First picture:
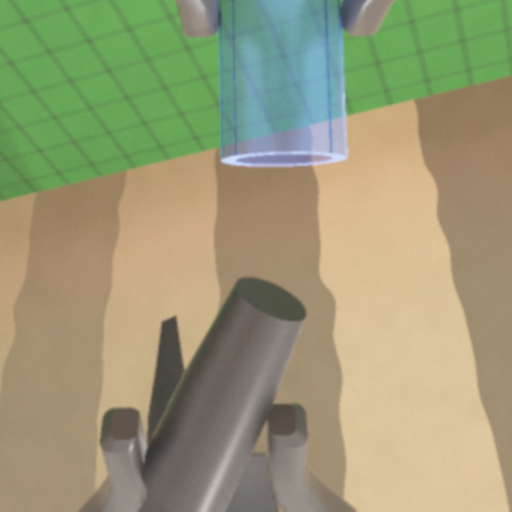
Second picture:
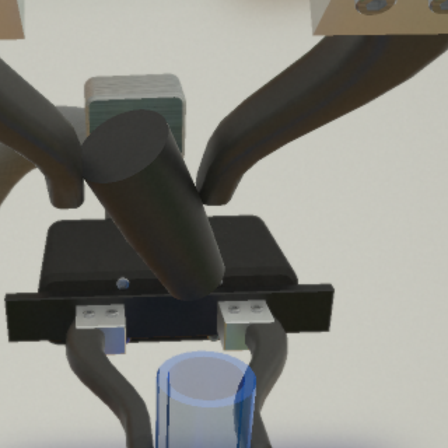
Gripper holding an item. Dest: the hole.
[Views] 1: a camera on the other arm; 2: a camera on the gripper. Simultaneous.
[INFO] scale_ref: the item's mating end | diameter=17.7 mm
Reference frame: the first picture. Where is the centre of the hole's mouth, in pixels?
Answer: [283, 159]
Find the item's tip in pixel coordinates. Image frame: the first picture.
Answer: [271, 298]
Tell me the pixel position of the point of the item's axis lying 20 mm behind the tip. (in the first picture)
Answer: [228, 389]
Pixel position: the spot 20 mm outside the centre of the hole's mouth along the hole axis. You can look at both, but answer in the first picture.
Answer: [286, 265]
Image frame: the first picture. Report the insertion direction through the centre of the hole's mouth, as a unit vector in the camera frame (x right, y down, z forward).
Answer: [-0.02, -0.99, 0.15]
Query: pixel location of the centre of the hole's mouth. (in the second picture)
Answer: [206, 377]
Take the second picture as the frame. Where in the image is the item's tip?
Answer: [194, 275]
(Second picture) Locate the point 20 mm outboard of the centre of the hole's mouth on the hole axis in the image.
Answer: [210, 304]
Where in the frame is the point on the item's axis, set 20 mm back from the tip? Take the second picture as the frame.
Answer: [163, 218]
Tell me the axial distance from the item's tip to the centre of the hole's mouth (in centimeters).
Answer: 2.6
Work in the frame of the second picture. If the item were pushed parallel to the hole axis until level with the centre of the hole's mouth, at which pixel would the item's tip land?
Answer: [190, 369]
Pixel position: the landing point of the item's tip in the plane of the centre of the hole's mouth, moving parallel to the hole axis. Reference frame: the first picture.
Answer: [267, 157]
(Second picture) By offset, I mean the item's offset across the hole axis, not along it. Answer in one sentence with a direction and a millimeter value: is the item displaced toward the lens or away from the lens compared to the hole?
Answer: It is displaced 3 mm away from the lens.
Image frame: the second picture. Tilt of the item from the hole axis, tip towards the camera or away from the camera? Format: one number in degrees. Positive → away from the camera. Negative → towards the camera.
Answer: 26.1
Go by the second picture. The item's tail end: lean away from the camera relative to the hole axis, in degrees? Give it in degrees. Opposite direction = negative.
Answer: -26.1
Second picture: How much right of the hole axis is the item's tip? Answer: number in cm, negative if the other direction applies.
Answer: -0.4
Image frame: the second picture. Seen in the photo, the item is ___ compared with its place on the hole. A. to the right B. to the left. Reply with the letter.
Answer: B
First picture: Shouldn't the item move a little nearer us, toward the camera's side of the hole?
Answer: No
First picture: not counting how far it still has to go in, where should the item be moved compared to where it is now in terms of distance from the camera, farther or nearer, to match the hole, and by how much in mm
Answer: farther, 4 mm
